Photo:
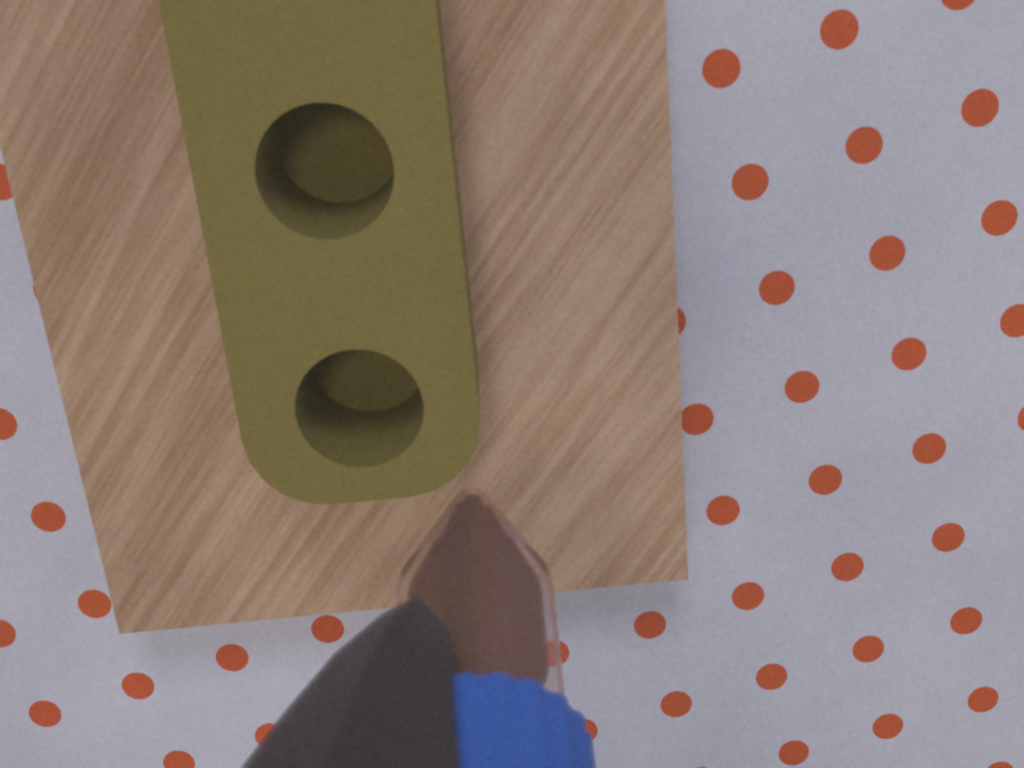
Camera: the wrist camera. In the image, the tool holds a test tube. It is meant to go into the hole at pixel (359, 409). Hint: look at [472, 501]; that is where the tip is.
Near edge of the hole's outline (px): [363, 349]
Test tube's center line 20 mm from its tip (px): [475, 619]
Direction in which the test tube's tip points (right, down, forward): [-0.04, -0.56, 0.83]
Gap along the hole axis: 40.3 mm
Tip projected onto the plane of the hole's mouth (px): [469, 376]
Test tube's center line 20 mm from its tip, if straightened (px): [473, 589]

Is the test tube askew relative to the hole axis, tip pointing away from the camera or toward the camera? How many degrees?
11.5° toward

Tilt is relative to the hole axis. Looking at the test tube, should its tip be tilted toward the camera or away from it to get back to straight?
away

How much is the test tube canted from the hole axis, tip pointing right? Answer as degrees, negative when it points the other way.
-1.8

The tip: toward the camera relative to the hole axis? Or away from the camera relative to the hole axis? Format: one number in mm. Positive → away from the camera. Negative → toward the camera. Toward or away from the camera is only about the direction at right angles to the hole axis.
-6.8

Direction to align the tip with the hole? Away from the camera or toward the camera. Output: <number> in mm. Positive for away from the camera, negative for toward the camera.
6.8
